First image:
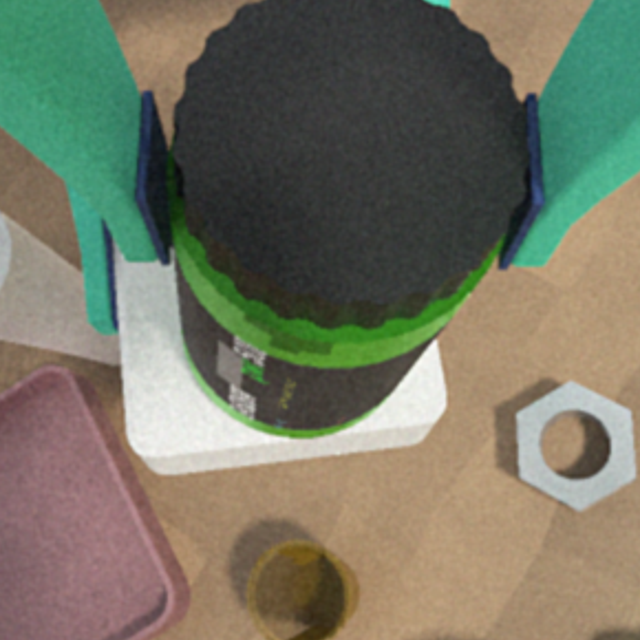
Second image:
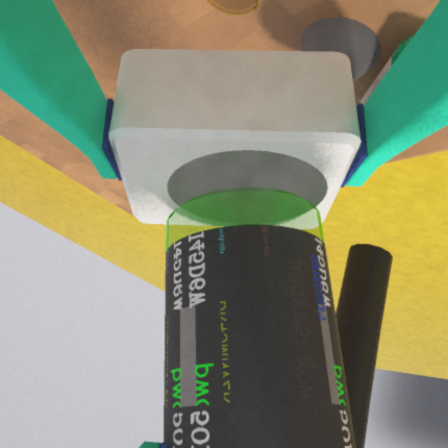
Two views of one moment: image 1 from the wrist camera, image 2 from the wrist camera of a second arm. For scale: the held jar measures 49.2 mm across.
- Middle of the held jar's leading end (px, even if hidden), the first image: [297, 324]
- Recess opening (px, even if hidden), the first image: [296, 301]
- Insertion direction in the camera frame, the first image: [0.01, 0.34, 0.94]
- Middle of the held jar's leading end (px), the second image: [242, 219]
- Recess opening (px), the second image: [246, 192]
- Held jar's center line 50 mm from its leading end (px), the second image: [253, 386]
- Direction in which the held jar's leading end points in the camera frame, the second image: [-0.01, -0.87, 0.49]
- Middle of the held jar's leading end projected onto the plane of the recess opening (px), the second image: [242, 201]
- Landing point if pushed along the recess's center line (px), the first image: [297, 332]
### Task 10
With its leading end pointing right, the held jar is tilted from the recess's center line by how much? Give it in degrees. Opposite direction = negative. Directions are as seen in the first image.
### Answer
-4
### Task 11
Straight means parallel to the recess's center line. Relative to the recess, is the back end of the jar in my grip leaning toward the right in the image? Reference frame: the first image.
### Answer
Yes
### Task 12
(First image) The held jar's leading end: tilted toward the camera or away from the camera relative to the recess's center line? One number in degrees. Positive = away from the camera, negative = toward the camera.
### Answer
0
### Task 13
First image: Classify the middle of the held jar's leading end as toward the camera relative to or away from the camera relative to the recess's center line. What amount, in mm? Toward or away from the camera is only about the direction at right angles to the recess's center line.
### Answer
Toward, 7.1 mm
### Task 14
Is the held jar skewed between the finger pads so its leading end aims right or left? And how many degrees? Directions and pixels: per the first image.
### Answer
Left, 5 degrees
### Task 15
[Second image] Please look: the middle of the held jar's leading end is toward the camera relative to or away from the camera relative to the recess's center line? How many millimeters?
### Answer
Away, 7.0 mm
